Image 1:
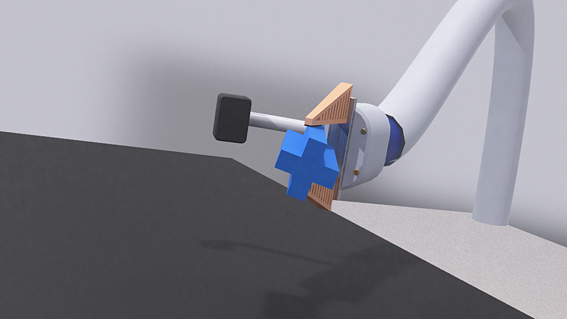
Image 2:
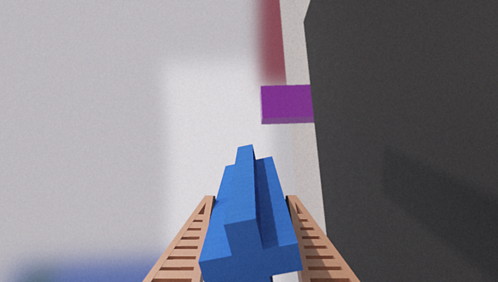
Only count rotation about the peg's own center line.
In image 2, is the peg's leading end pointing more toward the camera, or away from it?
Away
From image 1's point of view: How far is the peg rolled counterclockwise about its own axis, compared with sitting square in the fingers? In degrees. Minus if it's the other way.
-12
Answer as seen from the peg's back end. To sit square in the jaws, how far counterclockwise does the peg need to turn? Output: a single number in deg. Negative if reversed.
-12
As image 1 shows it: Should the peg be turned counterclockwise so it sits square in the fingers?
Yes
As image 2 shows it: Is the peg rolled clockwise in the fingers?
No
